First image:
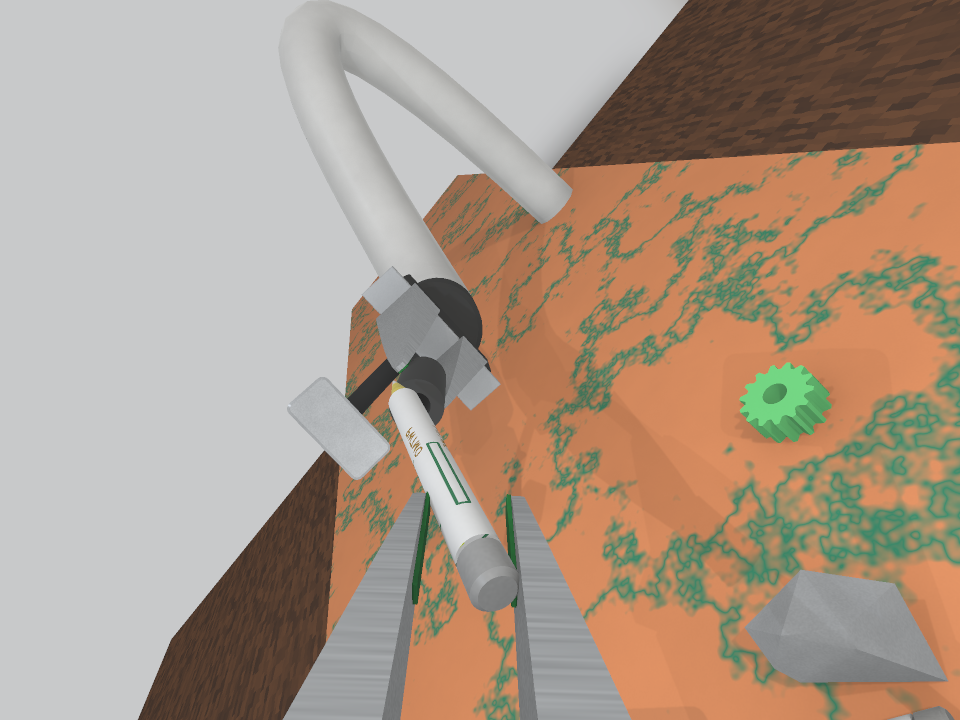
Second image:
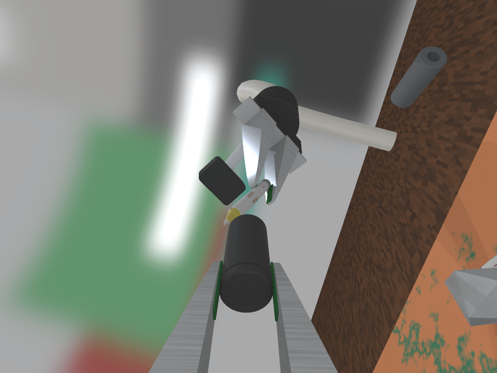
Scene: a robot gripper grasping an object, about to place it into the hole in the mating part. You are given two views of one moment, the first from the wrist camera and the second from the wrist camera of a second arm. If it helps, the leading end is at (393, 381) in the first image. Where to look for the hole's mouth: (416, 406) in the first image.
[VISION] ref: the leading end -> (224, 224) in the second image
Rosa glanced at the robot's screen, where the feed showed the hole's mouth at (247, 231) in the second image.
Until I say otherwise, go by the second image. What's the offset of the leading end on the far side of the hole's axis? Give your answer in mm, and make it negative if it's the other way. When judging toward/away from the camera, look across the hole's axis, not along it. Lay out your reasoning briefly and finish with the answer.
Leading end at (224, 224), hole at (247, 231)
Gap along the axis ≈ 11.8 mm
Pushed straight in, it lands at (221, 236)
Its miss has a component of 7.4 px to the far side
Scale that way ≈ 1.85 px/mm
Offset = 7.4 / 1.85 = 4.0 mm
Answer: 4.0
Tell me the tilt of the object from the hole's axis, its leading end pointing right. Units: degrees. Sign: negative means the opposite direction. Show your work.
Leading end at (224, 224)
50 mm back along its center line: (251, 197)
If it were straight, that would be at (230, 188)
The difference has a component of 21.9 px right
At about 1.47 px/mm, that's 21.9 / 1.47 = 14.9 mm
Its tail end leans asin(14.9 / 50) = 17° that way, so its leading end points left
Answer: -17
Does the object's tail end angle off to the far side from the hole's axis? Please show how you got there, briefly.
Leading end at (224, 224)
50 mm back along its center line: (251, 197)
If it were straight, that would be at (230, 188)
The difference has a component of 5.5 px to the far side
At about 1.36 px/mm, that's 5.5 / 1.36 = 4.0 mm
Its tail end leans asin(4.0 / 50) = 5° that way, so its leading end points to the near side
Answer: Yes
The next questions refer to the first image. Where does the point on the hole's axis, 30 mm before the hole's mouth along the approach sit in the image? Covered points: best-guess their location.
(409, 436)
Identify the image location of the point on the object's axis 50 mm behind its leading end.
(433, 462)
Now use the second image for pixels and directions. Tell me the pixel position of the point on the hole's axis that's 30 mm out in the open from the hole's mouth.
(248, 204)
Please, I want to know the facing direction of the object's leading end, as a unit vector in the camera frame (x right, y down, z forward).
[-0.29, 0.24, -0.93]
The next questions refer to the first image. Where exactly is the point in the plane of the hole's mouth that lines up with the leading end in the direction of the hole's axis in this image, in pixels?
(397, 373)
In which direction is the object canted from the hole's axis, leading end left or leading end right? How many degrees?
Left, 16°
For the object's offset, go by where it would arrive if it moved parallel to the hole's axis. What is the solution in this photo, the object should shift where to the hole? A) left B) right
B
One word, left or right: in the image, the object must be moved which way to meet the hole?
right
